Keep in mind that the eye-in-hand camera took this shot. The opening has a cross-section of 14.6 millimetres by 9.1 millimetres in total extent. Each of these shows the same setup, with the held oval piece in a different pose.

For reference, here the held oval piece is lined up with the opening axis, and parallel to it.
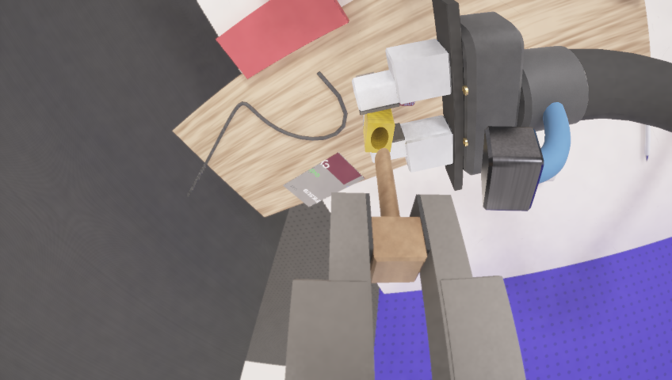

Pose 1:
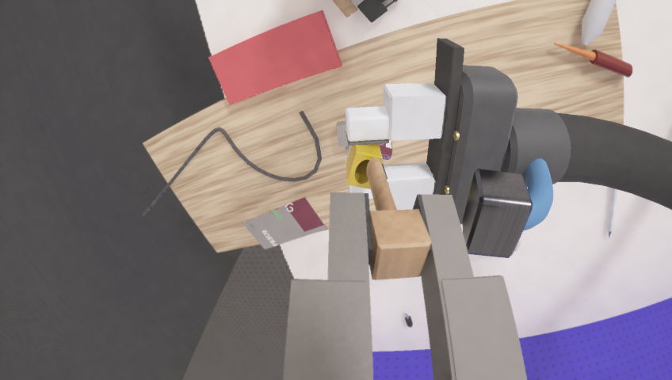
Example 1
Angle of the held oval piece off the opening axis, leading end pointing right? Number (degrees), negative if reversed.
-4
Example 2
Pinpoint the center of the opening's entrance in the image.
x=364, y=172
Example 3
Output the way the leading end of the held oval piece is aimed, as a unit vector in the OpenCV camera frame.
[-0.06, -0.59, 0.81]

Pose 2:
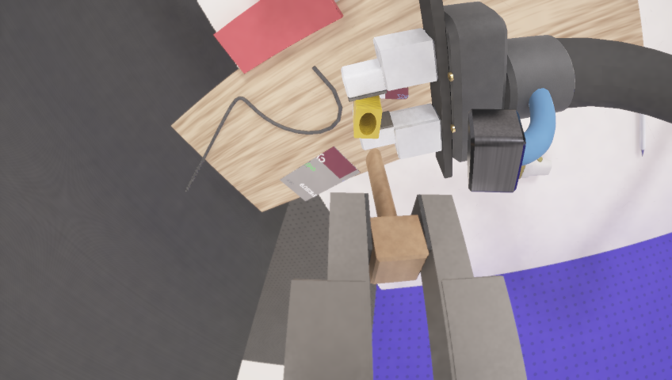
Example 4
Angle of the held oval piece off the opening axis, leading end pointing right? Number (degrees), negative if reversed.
-5
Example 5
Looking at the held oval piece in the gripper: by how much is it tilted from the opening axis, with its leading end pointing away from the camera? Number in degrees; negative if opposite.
0
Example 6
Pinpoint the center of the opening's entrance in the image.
x=367, y=124
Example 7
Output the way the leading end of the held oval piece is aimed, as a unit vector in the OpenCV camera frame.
[-0.07, -0.72, 0.69]

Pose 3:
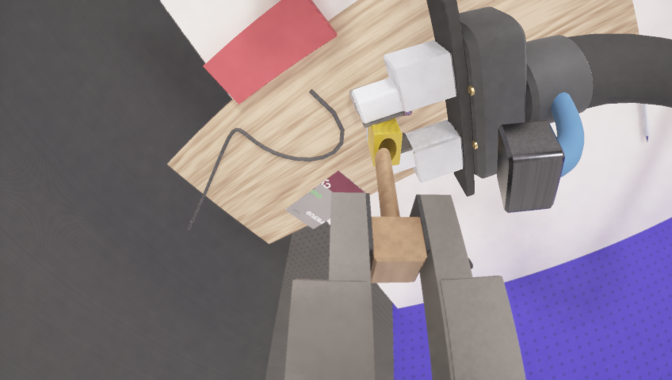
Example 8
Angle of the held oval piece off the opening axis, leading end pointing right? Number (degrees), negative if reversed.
+5
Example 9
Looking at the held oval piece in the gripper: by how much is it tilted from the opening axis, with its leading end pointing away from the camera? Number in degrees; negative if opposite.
-2
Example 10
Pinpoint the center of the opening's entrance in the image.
x=387, y=150
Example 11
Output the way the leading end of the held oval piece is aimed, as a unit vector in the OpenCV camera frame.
[0.01, -0.73, 0.68]

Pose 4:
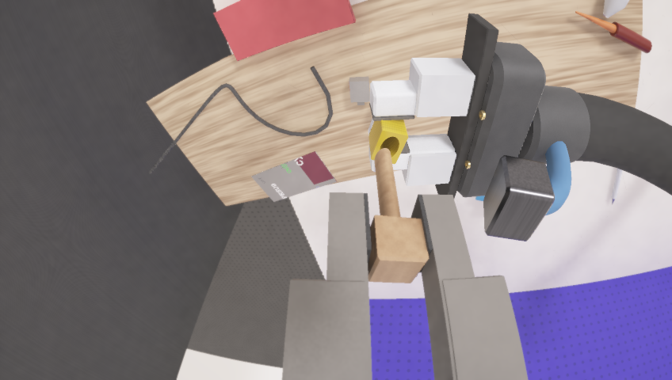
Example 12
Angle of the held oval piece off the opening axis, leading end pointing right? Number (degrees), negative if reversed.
0
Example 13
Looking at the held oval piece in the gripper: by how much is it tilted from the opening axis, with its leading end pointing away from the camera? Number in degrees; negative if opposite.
0
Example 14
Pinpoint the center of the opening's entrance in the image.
x=389, y=148
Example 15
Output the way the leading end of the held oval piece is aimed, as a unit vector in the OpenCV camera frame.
[0.01, -0.73, 0.68]

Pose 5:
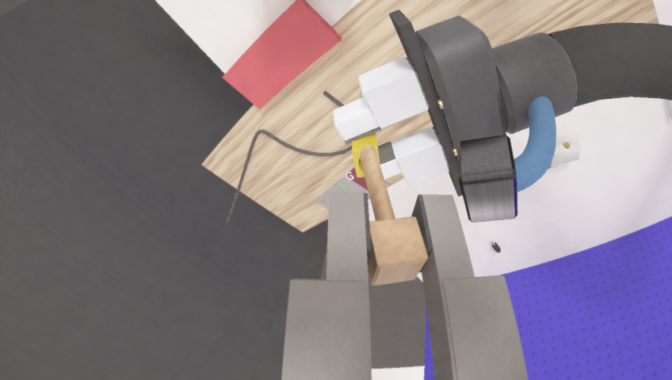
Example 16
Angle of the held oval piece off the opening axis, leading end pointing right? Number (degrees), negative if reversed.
-7
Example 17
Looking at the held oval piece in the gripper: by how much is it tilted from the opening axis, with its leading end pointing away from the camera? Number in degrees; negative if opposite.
-6
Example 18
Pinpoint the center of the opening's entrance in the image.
x=367, y=163
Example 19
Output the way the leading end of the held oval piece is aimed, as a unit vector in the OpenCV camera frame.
[-0.13, -0.78, 0.61]
